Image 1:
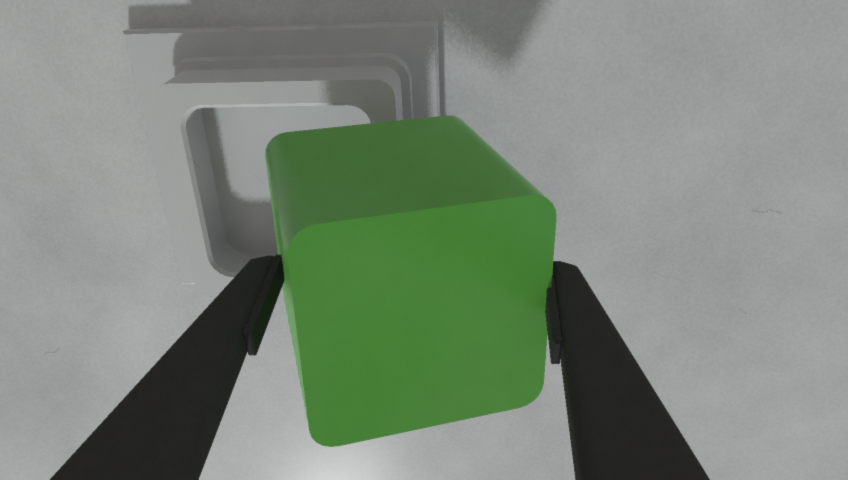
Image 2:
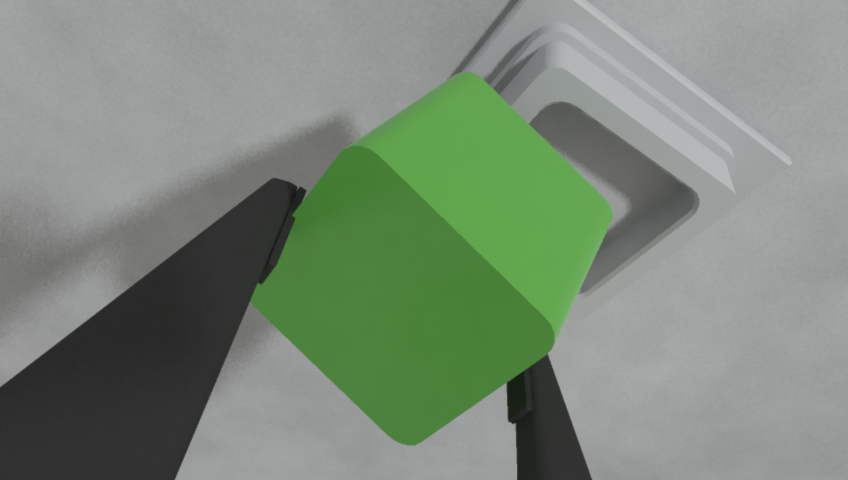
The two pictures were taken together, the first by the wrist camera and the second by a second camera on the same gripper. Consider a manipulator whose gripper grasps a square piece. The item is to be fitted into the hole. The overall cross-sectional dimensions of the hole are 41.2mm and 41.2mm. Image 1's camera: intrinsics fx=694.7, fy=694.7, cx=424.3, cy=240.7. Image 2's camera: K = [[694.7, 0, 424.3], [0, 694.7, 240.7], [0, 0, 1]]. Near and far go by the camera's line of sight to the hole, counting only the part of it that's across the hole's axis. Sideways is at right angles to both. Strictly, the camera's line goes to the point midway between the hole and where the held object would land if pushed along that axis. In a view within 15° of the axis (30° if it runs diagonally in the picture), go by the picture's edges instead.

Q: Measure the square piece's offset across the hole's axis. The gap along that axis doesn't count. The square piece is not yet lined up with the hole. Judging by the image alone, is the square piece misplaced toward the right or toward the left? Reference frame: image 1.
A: Toward the right
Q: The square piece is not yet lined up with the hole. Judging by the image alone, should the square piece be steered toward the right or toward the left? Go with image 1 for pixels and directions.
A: Toward the left
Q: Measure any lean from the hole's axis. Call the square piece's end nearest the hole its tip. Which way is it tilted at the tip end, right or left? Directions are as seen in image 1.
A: left
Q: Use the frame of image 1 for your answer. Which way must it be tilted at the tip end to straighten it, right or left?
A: right
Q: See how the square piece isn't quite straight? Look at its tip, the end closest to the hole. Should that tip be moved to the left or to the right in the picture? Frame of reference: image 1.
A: Right
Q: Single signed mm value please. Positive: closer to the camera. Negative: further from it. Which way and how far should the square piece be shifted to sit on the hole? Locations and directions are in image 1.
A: -12
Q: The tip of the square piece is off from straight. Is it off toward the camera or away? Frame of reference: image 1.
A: away
